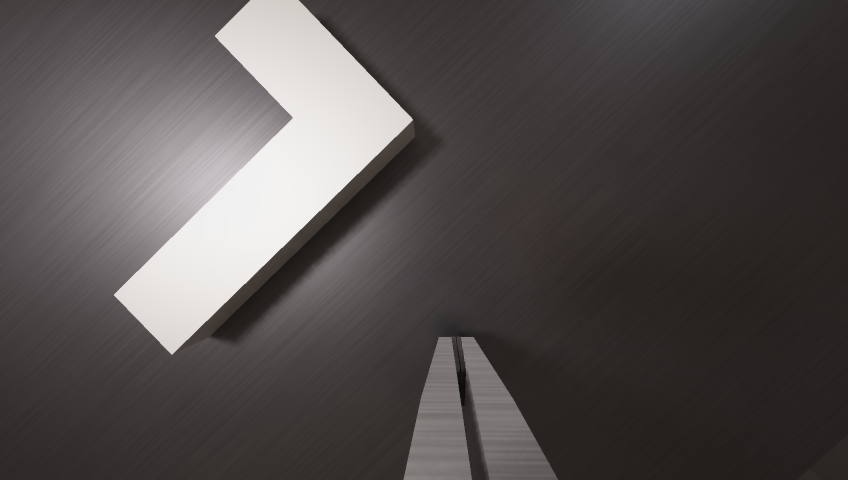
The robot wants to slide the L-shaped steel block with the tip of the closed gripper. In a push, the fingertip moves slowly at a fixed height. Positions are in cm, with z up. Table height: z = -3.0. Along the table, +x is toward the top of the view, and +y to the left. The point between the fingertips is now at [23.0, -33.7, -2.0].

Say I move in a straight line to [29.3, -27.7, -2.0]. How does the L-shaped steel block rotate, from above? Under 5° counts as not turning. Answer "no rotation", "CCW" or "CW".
no rotation

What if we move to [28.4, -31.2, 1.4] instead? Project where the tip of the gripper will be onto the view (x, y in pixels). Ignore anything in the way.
[366, 193]

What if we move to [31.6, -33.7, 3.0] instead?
[477, 25]

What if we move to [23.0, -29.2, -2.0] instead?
[332, 352]
